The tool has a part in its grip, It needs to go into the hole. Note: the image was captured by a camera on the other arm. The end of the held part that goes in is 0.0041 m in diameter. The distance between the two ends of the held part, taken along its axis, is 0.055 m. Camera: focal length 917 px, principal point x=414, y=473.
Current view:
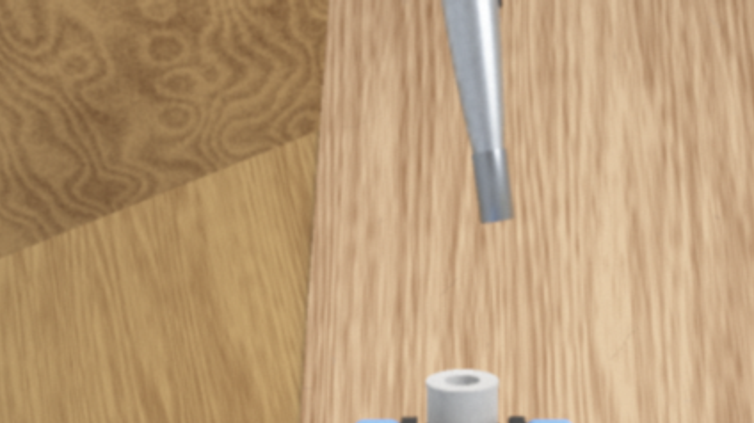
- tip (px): x=497, y=221
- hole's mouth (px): x=462, y=380
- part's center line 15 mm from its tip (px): x=480, y=83
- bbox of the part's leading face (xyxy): [480, 218, 515, 223]
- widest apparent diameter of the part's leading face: 36 px
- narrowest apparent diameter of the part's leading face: 1 px
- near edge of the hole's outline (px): x=461, y=385
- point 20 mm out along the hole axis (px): x=461, y=220
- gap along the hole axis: 0.020 m
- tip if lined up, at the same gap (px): x=461, y=218
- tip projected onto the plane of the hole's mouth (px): x=495, y=387
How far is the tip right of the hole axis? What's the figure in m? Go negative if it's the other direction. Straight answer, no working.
0.004
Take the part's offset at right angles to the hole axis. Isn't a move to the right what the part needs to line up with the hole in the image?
No
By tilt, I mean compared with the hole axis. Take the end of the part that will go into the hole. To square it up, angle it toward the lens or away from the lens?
Away from the lens
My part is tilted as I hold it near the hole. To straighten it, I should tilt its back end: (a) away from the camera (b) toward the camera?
b
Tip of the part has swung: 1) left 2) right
2
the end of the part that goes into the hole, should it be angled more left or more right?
left
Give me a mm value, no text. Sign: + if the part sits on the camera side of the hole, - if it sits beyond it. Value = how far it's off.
3
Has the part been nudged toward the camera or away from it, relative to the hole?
Toward it
